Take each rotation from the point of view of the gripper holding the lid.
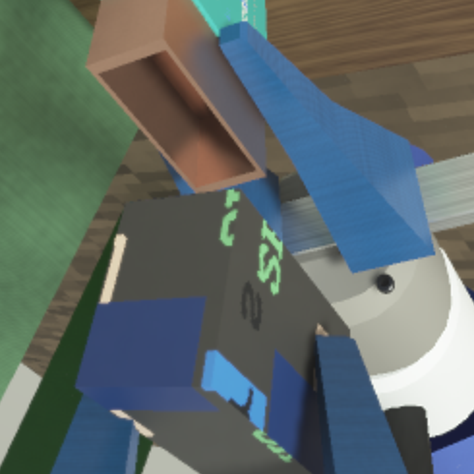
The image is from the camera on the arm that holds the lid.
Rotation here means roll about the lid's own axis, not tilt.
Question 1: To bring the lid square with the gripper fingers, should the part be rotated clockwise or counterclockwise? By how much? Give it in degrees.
clockwise, 26.3 degrees

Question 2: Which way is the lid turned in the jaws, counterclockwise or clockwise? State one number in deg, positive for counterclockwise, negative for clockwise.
+26.3
